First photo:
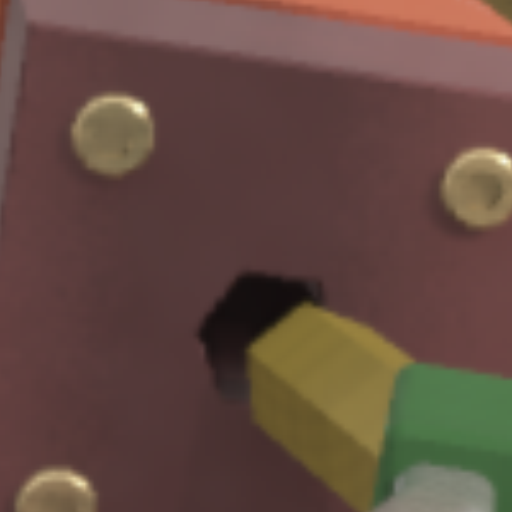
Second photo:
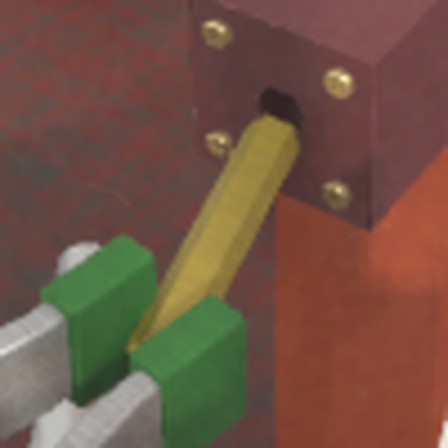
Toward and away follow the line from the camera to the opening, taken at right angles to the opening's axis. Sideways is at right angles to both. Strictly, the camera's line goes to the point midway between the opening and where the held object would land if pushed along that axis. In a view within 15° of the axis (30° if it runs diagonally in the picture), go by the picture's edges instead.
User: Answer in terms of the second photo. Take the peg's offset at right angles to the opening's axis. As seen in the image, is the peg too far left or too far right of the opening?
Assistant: Too far right
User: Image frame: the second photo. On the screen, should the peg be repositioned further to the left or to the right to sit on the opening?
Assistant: It should be repositioned further to the left.
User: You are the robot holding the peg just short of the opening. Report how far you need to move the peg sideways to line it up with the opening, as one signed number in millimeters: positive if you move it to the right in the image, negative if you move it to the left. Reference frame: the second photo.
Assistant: -1.8 mm
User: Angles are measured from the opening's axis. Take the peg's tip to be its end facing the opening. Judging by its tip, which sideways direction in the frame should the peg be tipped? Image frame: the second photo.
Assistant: Right
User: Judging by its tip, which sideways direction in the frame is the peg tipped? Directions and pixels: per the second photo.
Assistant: Left
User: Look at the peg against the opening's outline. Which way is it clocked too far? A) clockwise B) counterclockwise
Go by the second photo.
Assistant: A
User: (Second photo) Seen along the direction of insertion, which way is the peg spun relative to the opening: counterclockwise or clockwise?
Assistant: It's spun clockwise.
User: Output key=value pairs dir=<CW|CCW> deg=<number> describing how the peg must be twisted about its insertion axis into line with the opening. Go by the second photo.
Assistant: dir=CCW deg=15
